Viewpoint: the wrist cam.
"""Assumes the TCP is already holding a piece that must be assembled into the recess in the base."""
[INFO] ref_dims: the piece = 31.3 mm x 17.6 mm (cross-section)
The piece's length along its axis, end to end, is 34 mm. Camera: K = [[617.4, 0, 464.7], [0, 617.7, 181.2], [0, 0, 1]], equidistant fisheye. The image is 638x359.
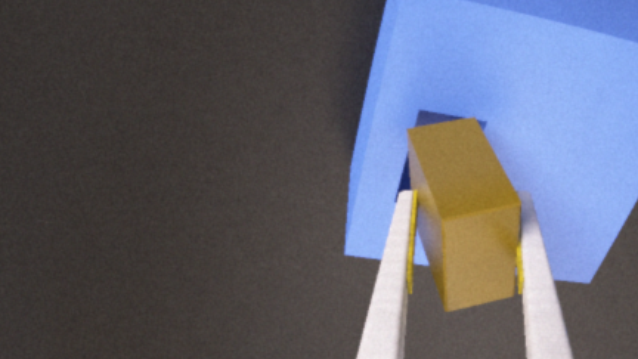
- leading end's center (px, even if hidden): x=442, y=169
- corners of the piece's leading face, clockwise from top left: x=408, y=128, x=472, y=117, x=471, y=205, x=415, y=217
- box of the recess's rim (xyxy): [394, 109, 487, 211]
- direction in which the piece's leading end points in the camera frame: [-0.29, -0.62, 0.73]
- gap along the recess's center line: 5.5 mm
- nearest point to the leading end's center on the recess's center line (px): x=439, y=176
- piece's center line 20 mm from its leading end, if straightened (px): x=447, y=221
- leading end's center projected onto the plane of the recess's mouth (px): x=440, y=157

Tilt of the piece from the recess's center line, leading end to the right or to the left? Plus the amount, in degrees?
left, 11 degrees

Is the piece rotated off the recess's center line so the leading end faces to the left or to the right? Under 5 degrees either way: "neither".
left

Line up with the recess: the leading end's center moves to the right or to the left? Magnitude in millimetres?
left, 0.8 mm

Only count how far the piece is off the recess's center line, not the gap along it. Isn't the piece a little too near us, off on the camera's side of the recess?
Yes

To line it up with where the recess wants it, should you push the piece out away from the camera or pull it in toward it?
Push out

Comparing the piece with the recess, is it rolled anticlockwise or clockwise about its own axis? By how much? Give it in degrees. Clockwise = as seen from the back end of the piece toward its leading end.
anticlockwise, 16 degrees

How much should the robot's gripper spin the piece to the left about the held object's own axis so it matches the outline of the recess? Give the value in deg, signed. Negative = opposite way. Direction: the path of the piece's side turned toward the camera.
-16

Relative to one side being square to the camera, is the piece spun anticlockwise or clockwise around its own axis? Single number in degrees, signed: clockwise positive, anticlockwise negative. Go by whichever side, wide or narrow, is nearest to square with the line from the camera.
16

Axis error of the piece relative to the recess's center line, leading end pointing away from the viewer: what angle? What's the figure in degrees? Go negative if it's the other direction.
-2

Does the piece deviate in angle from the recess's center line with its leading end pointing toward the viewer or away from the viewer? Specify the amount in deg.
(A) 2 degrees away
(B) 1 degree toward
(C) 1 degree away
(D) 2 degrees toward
D
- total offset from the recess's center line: 2.2 mm
